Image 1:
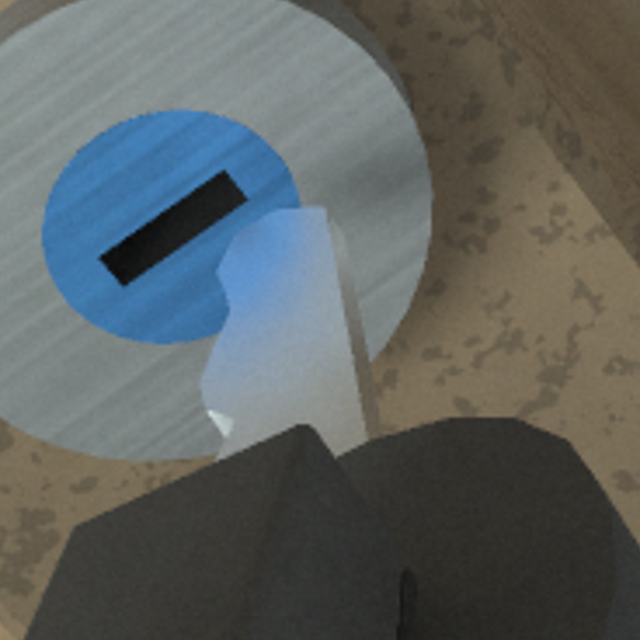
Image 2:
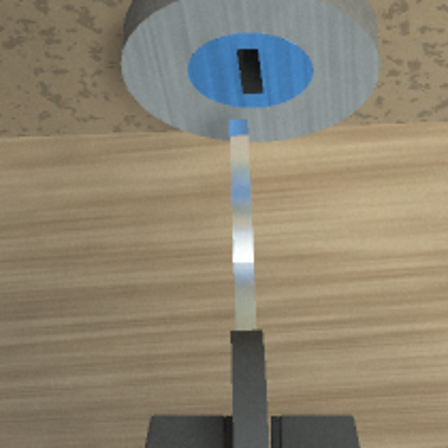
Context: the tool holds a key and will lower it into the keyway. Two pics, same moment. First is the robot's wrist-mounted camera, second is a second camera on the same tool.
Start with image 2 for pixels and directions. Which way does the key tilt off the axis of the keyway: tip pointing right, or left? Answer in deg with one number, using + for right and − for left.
-3
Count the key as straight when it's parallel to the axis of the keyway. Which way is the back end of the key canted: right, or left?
It's canted right.
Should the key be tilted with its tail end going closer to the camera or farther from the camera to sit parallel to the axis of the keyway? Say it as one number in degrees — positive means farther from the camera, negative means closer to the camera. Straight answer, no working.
0
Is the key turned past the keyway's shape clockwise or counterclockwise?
clockwise
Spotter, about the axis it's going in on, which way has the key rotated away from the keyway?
Clockwise
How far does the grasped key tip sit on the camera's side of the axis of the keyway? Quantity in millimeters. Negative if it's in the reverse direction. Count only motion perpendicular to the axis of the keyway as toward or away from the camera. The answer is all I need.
-4.7
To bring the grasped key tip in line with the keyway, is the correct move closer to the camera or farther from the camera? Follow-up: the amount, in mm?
Closer, 4.7 mm
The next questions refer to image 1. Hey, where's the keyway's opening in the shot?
(173,228)
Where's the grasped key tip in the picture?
(265,236)
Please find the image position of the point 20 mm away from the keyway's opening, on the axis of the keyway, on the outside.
(184,436)
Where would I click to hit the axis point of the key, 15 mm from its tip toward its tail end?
(281,378)
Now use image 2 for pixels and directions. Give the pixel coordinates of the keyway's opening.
(250,71)
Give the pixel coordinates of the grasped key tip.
(238,125)
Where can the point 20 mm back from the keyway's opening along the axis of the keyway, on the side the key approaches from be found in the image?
(248,229)
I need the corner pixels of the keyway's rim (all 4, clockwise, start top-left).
(236,49), (258,48), (263,93), (242,93)
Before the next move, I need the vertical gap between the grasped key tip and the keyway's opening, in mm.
4.1 mm
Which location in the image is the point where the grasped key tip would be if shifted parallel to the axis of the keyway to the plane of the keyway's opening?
(239,96)
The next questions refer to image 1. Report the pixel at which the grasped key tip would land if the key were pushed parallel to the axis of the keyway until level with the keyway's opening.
(260,201)
